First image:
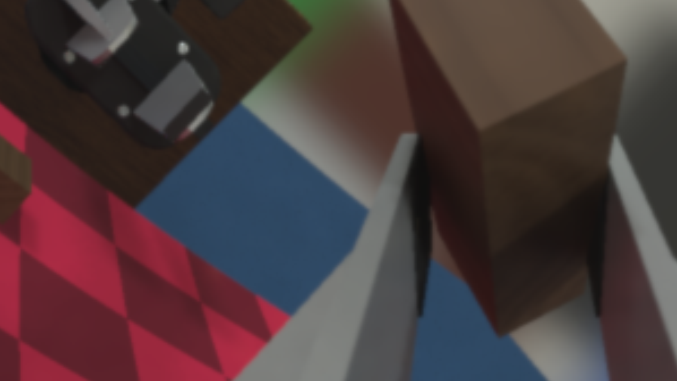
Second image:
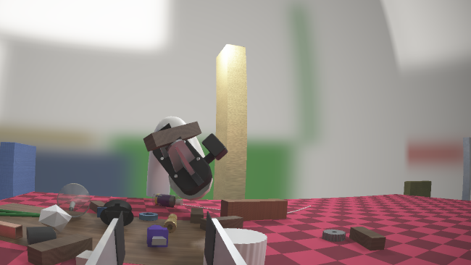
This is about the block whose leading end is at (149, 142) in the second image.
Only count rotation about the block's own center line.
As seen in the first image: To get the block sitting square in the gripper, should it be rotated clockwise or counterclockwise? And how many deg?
29° clockwise

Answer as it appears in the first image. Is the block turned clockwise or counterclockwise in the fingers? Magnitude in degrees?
29° counterclockwise

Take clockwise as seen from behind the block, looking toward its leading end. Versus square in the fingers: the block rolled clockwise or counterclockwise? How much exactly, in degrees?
29° counterclockwise
